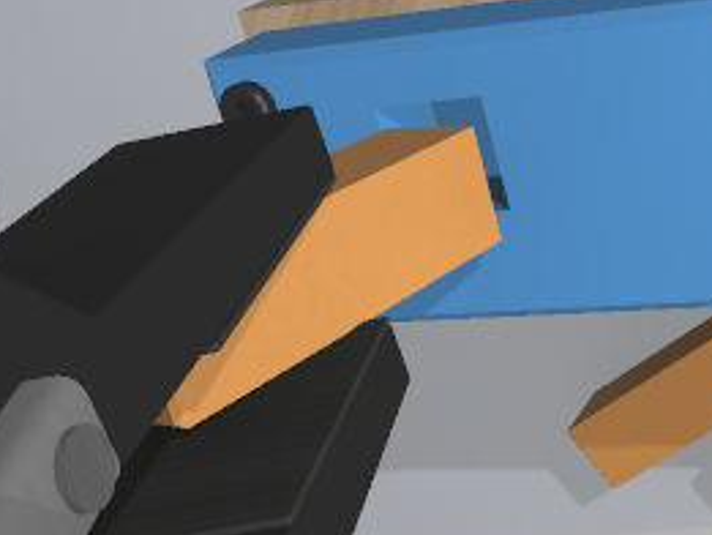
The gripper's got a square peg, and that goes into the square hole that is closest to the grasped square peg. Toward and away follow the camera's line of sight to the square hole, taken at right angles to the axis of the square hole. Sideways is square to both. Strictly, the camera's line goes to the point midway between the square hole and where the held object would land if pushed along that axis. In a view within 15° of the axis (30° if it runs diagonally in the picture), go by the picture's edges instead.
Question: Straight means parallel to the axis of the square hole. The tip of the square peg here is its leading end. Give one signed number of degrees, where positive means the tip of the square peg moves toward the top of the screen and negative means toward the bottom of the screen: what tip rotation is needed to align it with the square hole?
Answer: 9
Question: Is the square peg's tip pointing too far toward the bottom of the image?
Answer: Yes
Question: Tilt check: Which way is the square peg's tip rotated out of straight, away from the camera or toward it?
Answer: The tip is rotated 11° toward the camera.
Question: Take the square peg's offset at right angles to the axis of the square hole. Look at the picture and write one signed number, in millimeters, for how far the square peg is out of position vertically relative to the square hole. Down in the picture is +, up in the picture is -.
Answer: +2 mm
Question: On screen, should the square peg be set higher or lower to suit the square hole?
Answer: higher
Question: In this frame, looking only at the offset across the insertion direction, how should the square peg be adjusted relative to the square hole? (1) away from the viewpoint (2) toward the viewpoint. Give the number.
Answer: 1
